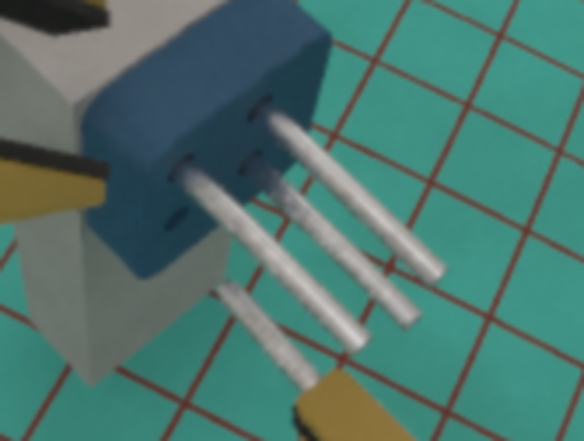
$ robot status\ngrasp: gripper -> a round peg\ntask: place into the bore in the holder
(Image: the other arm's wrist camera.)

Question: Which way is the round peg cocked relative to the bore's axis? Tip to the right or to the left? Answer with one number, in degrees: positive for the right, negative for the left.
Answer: 3
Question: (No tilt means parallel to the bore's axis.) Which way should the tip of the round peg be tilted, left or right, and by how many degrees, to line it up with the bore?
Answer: Left, 3 degrees
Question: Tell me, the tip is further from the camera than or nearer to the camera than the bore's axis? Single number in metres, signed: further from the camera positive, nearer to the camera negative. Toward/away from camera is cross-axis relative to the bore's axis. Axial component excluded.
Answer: -0.0026
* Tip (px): [222, 284]
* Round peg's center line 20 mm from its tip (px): [302, 374]
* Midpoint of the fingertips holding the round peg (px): [313, 395]
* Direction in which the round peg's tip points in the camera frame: [-0.61, -0.73, 0.31]
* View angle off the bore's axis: 71 degrees
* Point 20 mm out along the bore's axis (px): [257, 300]
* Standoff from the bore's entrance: 0.0147 m
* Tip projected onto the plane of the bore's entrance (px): [163, 224]
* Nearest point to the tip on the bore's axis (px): [235, 277]
